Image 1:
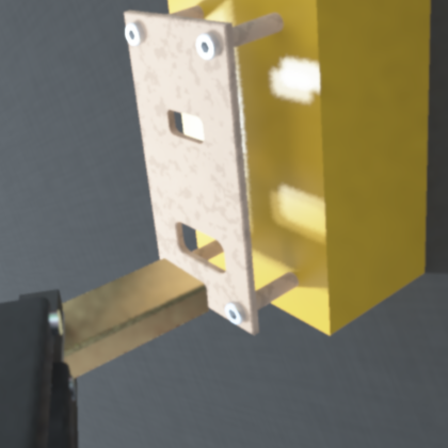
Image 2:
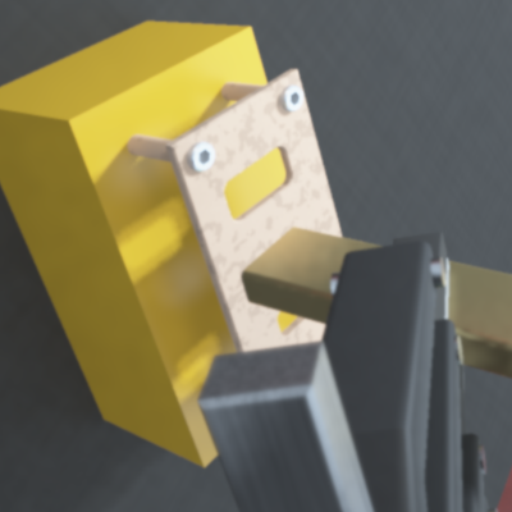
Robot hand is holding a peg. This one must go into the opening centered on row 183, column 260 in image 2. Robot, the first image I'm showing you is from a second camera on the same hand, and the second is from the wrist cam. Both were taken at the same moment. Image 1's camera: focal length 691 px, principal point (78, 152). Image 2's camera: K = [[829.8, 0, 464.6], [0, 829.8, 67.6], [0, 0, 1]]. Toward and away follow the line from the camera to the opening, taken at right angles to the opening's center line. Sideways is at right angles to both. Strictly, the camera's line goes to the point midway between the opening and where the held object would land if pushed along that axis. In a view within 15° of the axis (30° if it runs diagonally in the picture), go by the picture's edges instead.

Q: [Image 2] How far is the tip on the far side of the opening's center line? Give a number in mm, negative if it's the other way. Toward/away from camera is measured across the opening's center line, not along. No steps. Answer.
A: -9.9

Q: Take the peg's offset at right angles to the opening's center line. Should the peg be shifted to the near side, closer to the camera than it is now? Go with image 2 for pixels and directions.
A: No

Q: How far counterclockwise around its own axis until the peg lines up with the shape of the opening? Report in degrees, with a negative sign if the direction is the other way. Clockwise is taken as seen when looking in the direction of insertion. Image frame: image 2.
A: 0.0

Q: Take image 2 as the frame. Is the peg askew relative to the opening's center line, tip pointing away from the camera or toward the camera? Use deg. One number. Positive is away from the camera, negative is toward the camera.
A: -2.8

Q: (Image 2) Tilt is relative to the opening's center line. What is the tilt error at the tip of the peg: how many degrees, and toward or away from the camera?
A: 2.8° toward the camera
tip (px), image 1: (185, 284)
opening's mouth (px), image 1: (199, 247)
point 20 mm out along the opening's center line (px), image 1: (145, 275)
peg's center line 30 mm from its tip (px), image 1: (84, 331)
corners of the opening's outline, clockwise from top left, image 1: (174, 219), (222, 243), (225, 277), (178, 251)
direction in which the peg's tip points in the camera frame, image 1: [0.86, -0.30, 0.41]
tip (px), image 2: (273, 263)
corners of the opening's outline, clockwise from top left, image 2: (222, 185), (283, 143), (294, 181), (235, 225)
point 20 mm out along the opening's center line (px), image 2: (321, 195)
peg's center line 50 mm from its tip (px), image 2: (472, 314)
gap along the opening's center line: 20.4 mm
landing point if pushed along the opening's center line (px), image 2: (210, 246)
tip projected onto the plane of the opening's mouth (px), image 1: (243, 252)
